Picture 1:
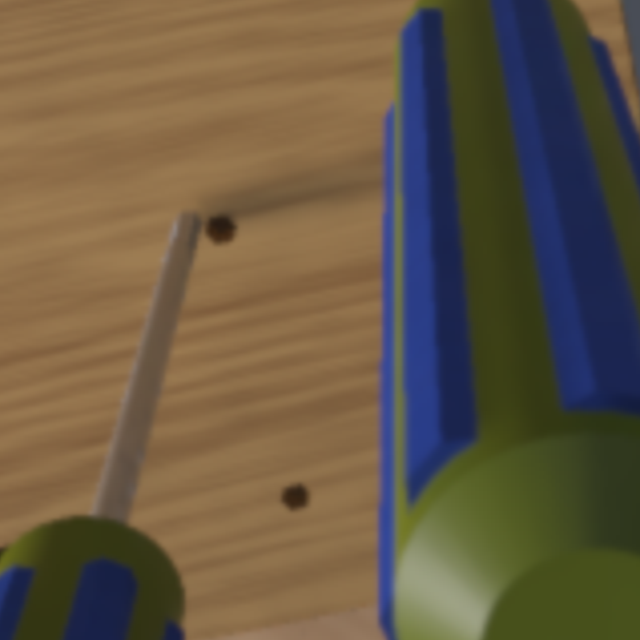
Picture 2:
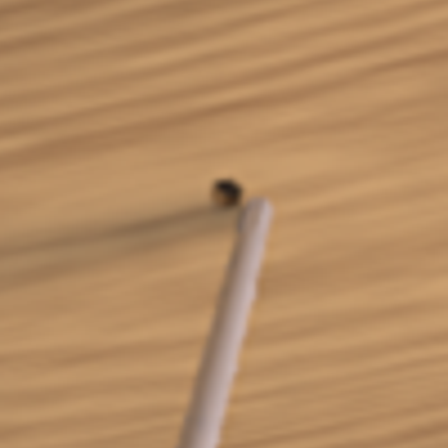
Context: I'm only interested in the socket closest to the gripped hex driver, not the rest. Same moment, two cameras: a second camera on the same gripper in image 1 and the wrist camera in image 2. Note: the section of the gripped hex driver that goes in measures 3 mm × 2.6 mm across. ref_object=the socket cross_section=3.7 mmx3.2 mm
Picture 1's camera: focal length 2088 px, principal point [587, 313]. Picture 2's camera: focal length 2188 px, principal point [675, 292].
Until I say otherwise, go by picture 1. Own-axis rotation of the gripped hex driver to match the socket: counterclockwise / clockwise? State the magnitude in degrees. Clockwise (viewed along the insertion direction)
Can't tell exactly from this view: somewhere between 8 degrees counterclockwise and 45 degrees counterclockwise. A closer look or another angle would help.
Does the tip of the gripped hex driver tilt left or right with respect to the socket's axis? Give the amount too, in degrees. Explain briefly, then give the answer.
Tip at [188, 221]
50 mm back along its center line: [136, 417]
If it were straight, that would be at [136, 417]
The difference has a component of 0.0 px right
At about 11.76 px/mm, that's 0.0 / 11.76 = 0.0 mm
Its back end leans asin(0.0 / 50) = 0° that way
Answer: 0 degrees
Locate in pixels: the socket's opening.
[220, 230]
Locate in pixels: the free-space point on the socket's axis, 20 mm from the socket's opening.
[205, 298]
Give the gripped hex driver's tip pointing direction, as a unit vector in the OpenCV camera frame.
[-0.09, -0.38, 0.92]
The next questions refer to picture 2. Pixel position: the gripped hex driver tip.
[258, 209]
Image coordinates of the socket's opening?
[226, 193]
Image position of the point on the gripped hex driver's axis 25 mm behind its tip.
[234, 301]
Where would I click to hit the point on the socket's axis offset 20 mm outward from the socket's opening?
[204, 264]
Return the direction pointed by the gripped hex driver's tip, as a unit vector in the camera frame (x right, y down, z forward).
[-0.09, -0.38, 0.92]
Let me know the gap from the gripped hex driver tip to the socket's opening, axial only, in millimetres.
1.1
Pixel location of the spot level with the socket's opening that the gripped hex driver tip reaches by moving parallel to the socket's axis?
[259, 205]
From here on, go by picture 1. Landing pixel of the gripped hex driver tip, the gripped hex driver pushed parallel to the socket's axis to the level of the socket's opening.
[189, 218]
